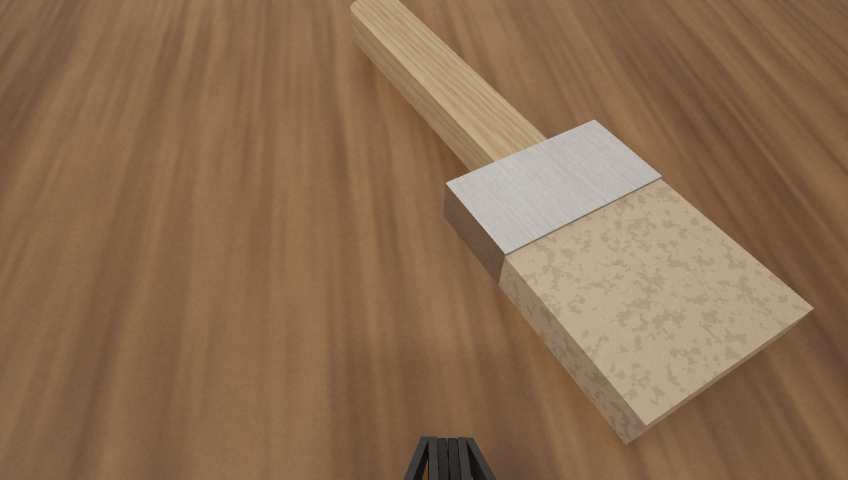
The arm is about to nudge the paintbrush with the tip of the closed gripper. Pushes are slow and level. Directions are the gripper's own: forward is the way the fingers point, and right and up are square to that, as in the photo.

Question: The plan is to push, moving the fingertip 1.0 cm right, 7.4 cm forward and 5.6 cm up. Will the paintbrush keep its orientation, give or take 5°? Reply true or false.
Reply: false

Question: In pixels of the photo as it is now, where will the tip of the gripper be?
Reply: [476, 126]

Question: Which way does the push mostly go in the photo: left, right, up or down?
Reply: up
